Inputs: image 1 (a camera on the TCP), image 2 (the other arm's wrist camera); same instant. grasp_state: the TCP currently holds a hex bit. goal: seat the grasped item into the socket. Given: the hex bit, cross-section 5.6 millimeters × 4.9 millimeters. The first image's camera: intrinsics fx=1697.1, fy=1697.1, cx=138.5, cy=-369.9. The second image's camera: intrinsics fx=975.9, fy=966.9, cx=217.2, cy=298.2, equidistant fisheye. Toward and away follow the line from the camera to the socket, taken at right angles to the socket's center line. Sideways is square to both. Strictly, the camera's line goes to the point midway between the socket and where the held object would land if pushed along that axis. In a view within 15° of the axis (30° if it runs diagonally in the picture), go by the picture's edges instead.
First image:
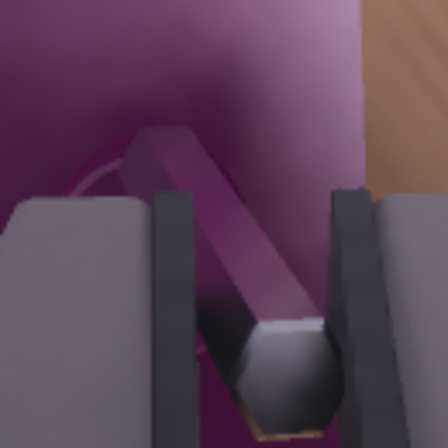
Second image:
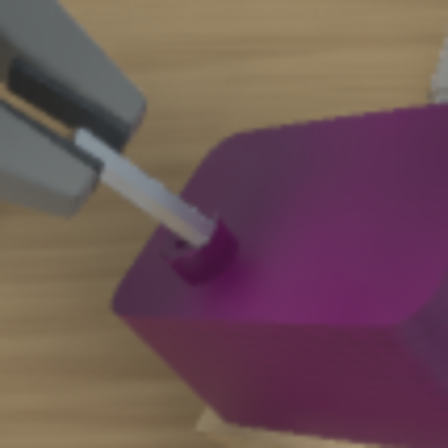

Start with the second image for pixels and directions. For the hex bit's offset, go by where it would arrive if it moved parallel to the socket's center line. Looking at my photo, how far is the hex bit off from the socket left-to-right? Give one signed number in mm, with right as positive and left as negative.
+2 mm

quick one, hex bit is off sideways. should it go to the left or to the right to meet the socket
to the left

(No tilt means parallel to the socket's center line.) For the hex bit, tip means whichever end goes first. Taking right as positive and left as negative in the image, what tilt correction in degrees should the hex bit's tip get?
-12°

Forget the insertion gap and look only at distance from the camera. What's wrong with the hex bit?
Too close to the camera.

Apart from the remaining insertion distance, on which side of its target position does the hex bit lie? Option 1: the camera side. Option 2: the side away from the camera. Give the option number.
1
